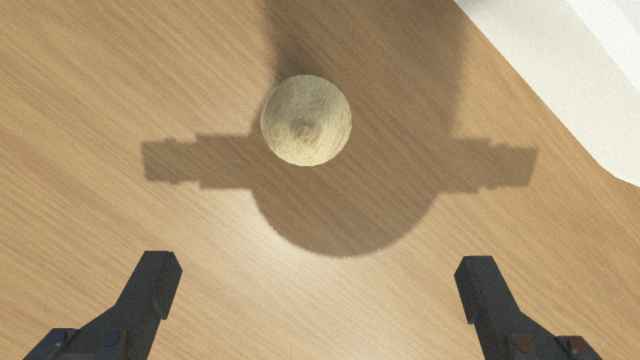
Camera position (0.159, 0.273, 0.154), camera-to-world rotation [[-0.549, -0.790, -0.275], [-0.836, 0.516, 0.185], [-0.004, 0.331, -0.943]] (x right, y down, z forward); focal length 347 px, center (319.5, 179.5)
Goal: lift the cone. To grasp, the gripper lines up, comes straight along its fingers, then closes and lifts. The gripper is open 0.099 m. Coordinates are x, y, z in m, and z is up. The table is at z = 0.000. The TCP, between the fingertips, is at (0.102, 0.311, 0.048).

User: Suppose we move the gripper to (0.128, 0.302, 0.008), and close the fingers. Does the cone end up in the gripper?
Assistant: No.

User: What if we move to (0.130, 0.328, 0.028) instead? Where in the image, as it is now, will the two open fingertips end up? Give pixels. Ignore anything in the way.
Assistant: (119, 201) and (370, 205)
